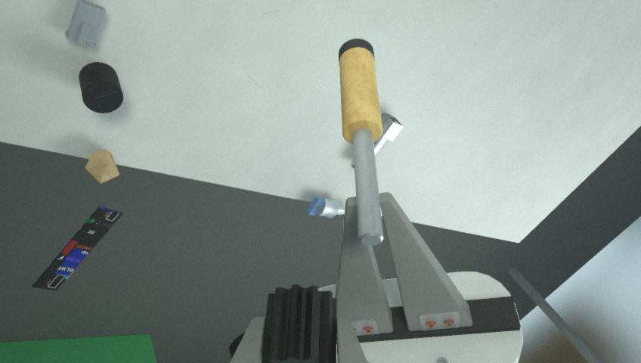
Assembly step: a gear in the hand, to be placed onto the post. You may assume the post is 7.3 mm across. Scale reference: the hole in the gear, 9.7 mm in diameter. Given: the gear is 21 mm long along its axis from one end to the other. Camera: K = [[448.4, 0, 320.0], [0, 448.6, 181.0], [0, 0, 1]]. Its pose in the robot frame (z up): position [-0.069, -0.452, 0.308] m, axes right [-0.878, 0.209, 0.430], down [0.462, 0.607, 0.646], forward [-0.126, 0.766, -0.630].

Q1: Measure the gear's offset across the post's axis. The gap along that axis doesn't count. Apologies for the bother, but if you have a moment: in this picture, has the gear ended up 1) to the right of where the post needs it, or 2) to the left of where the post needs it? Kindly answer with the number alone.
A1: 2

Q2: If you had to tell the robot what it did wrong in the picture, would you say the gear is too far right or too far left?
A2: I'd say it's too far left.

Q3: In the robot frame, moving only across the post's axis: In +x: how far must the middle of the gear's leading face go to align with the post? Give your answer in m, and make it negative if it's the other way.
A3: -0.0220

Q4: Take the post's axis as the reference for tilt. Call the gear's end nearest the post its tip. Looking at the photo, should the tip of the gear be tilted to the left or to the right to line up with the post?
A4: To the left.

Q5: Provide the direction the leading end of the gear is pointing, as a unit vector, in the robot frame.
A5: [-0.47, -0.01, -0.88]

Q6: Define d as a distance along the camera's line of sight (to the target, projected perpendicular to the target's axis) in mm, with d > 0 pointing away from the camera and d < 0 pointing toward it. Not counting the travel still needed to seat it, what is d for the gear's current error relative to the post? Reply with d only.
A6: 19.4

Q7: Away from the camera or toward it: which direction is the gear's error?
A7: Away from the camera.

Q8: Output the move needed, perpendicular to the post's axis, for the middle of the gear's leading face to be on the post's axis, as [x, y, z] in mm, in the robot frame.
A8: [-22.0, -15.3, 11.2]

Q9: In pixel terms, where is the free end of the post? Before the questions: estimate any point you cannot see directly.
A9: (371, 240)

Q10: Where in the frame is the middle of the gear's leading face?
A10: (302, 298)

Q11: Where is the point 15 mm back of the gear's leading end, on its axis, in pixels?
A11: (299, 346)

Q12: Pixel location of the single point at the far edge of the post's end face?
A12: (370, 245)

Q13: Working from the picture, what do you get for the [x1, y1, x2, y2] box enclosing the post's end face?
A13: [361, 235, 381, 245]

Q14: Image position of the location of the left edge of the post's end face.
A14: (361, 241)

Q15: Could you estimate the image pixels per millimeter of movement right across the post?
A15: 3.4

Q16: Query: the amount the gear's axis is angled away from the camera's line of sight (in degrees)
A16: 67°

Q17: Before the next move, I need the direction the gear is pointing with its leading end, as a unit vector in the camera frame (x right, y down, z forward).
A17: [0.03, -0.79, 0.61]

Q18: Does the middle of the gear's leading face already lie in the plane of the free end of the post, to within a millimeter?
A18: no

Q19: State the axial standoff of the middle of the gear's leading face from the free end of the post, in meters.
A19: 0.0096 m

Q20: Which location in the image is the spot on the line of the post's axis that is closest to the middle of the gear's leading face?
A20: (373, 270)

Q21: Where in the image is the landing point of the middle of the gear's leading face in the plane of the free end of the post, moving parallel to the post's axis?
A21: (303, 271)

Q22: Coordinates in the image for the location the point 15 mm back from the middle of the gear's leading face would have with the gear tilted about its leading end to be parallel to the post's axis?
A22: (301, 346)
